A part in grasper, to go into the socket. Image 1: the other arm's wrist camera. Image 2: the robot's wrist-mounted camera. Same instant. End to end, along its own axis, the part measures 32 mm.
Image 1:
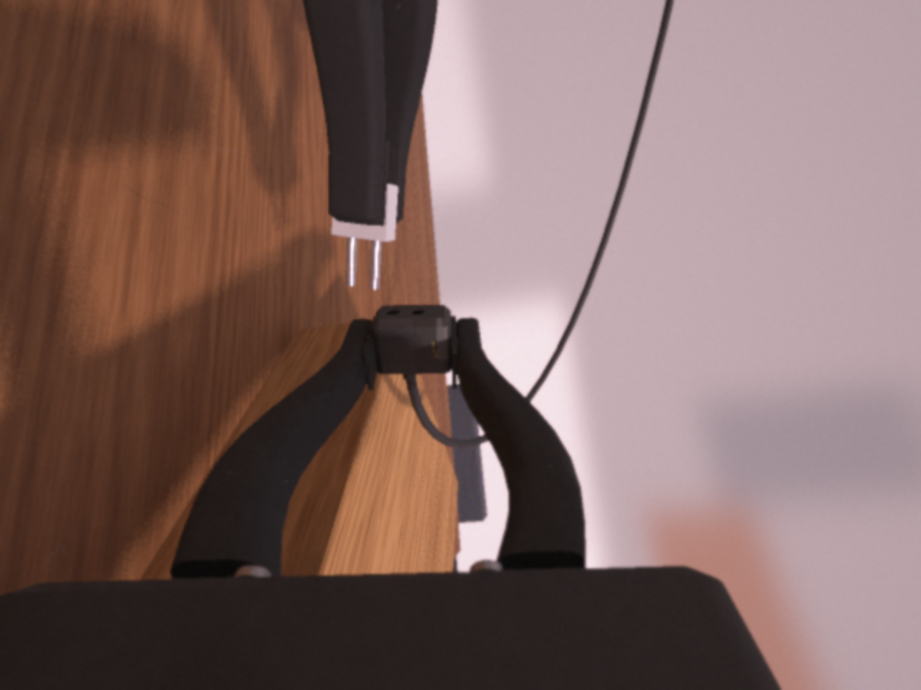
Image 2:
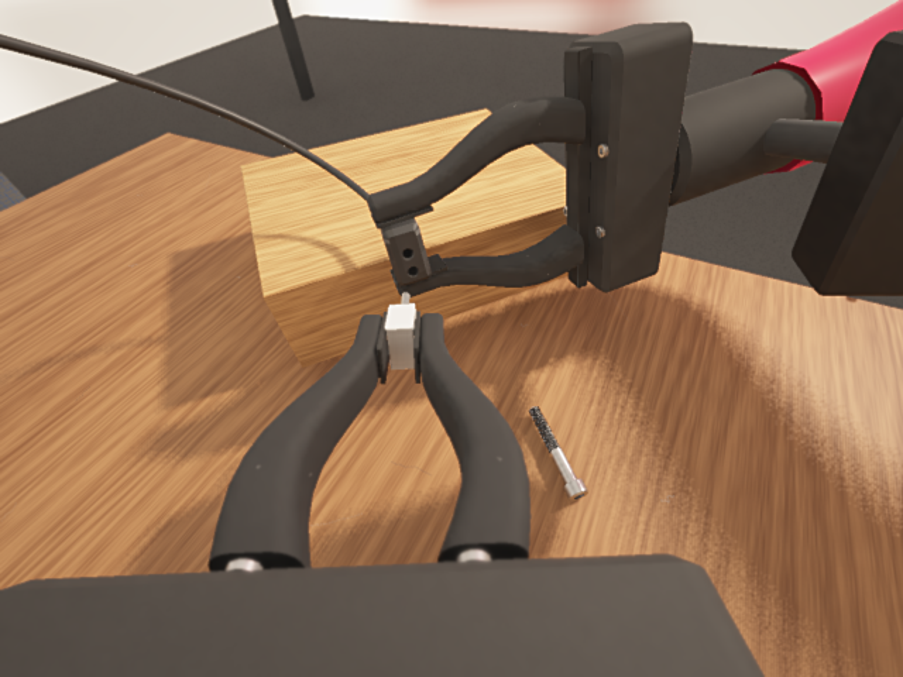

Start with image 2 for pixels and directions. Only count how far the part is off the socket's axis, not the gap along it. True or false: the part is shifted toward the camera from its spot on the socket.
False
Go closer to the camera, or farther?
Closer.
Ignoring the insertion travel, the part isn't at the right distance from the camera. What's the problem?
It's too far from the camera.
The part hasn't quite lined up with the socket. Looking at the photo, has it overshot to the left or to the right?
It has overshot to the left.
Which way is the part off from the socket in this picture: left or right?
left
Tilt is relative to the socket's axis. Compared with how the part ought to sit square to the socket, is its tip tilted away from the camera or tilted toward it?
Away from the camera
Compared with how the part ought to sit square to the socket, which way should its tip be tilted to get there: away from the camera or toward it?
Toward it
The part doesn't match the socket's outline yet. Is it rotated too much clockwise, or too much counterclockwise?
It's rotated too much clockwise.
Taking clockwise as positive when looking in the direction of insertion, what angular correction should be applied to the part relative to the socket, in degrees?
-10°
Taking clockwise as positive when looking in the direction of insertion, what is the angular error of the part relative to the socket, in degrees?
10°
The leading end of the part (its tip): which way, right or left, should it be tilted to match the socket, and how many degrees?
Left, 10°
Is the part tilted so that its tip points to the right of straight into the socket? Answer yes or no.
yes
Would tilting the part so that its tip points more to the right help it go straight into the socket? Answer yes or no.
no
